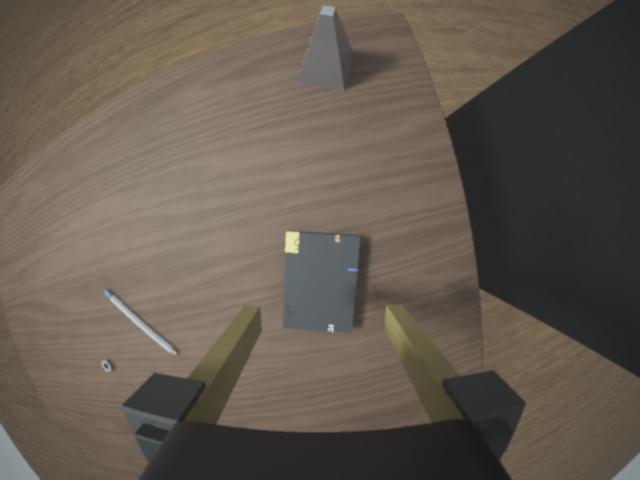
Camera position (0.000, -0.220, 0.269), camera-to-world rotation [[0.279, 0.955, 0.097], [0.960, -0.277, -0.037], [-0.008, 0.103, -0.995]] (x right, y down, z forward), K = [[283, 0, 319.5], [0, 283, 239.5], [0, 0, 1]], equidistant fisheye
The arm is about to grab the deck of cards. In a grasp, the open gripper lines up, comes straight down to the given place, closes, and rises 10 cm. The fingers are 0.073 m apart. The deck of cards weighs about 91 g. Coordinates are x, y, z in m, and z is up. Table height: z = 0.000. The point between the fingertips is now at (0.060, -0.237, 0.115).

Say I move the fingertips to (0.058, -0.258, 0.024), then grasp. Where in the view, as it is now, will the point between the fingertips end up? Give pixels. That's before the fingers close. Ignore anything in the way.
(300, 285)

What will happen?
The fingers miss it, and close on air.

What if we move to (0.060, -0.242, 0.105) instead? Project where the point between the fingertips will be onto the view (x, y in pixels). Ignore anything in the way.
(315, 314)

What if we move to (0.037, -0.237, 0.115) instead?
(312, 282)

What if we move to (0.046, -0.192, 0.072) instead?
(378, 262)

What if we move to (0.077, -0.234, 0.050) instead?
(332, 307)

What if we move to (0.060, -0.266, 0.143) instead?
(268, 352)

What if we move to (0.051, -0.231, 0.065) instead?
(327, 280)

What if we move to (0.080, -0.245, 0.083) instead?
(320, 329)

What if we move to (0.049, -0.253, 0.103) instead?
(292, 302)
